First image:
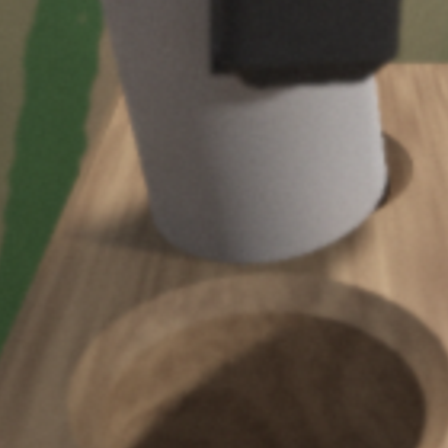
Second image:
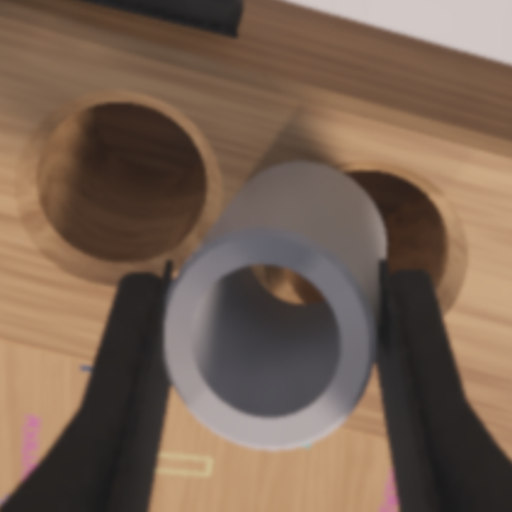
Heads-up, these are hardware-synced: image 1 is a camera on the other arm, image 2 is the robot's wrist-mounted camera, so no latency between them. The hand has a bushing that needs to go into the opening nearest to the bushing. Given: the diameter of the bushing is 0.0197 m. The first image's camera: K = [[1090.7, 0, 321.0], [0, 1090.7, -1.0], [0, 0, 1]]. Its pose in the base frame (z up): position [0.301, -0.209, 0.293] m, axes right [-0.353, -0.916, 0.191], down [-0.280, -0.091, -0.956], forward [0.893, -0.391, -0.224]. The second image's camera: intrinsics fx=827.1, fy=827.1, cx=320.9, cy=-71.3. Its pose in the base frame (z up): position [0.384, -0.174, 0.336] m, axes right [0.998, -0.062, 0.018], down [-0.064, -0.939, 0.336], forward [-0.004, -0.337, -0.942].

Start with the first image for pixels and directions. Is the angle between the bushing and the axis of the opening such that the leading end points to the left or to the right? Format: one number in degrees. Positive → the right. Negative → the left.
7
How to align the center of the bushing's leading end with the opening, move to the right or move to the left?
Right
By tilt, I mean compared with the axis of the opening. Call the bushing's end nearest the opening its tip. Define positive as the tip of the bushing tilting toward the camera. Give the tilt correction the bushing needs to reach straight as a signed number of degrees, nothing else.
9
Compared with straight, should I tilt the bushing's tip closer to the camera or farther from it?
Closer to the camera.
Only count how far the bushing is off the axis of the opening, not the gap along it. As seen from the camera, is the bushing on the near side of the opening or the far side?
near
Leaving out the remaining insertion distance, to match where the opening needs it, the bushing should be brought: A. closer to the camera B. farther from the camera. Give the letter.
B
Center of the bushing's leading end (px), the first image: (268, 183)
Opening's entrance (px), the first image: (277, 164)
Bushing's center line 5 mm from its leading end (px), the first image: (259, 133)
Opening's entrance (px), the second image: (366, 257)
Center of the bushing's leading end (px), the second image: (302, 245)
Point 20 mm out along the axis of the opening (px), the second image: (378, 367)
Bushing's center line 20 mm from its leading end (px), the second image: (273, 321)
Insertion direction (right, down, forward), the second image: [0.00, -0.14, 0.99]
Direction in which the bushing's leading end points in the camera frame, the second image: [0.12, 0.03, 0.99]
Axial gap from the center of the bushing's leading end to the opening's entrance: 2 mm
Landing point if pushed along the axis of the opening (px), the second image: (303, 236)
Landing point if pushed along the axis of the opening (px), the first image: (268, 206)
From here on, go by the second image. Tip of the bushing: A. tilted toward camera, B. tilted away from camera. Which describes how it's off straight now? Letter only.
B
